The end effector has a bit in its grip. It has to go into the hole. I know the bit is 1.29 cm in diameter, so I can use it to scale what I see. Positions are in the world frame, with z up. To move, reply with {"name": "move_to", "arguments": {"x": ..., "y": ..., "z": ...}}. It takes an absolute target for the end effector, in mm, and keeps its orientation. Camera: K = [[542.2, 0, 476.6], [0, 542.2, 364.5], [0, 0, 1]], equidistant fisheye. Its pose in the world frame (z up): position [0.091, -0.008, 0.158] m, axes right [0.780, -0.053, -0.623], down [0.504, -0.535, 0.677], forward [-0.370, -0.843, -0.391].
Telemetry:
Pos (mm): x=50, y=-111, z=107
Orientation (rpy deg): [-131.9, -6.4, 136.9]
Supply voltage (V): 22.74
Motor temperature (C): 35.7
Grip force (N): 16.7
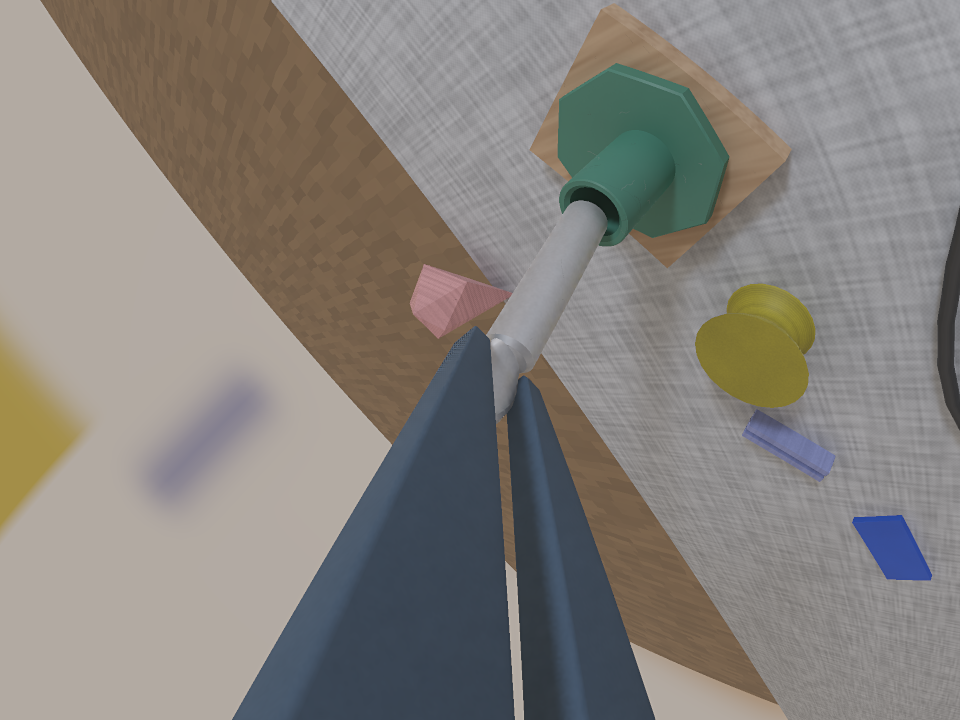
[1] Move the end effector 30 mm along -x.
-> {"name": "move_to", "arguments": {"x": 20, "y": -111, "z": 107}}
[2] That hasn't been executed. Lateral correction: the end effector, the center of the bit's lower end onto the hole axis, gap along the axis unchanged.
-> {"name": "move_to", "arguments": {"x": 51, "y": -111, "z": 107}}
